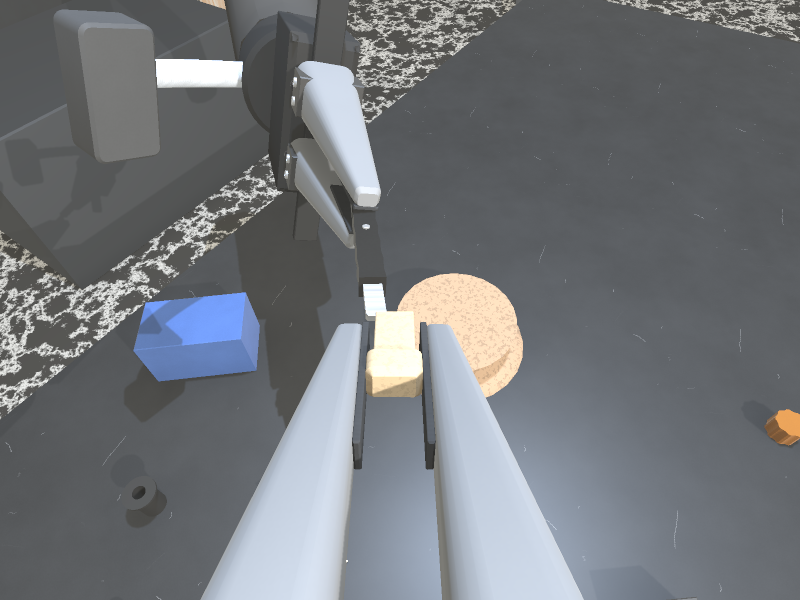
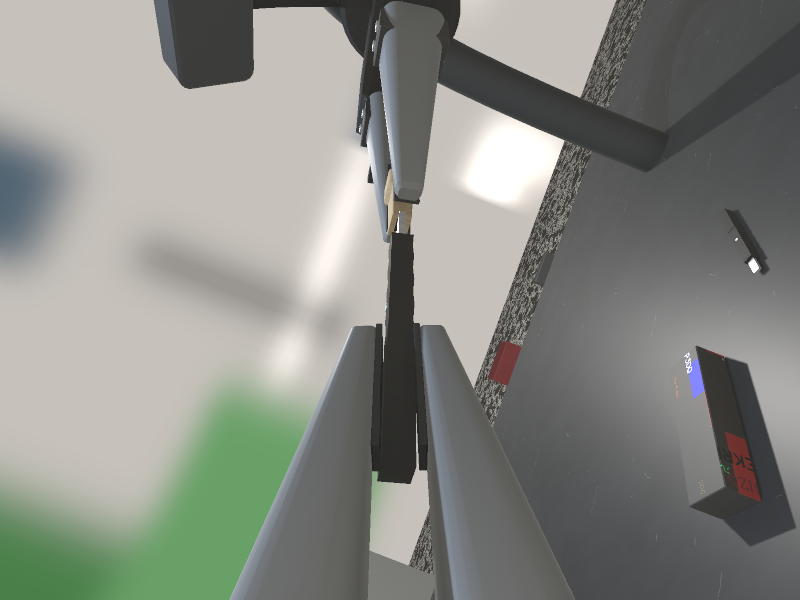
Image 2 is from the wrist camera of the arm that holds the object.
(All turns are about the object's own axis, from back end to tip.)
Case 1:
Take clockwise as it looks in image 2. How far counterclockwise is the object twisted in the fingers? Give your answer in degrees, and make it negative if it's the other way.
-8.6

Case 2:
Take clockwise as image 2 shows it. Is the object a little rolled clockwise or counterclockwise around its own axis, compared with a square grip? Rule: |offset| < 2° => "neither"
Clockwise
